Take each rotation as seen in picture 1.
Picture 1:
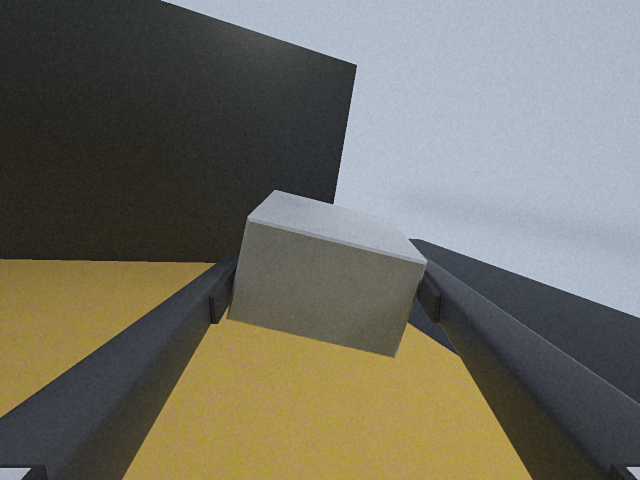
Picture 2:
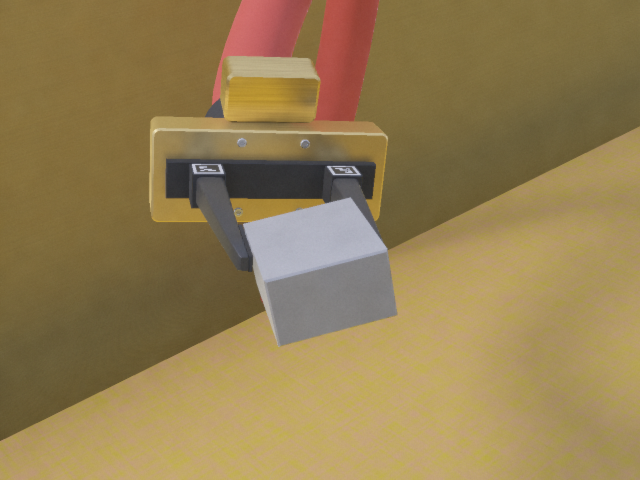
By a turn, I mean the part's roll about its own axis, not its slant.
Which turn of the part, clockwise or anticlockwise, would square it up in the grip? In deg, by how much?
14.9° anticlockwise
